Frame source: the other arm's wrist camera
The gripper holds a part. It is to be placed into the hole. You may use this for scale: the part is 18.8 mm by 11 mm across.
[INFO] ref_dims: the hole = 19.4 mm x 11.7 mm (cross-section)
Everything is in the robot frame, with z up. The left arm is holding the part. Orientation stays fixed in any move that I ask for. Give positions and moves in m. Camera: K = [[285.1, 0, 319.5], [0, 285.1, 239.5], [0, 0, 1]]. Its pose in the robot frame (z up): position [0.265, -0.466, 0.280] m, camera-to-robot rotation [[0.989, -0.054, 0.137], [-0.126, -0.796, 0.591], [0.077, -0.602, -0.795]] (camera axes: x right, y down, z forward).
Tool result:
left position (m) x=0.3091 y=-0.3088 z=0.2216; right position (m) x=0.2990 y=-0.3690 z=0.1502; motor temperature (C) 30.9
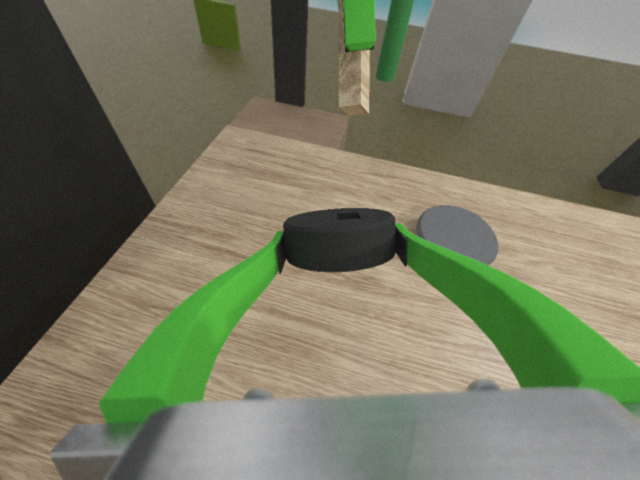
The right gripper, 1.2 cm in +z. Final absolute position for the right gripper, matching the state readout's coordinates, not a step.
x=0.2990 y=-0.3690 z=0.1622
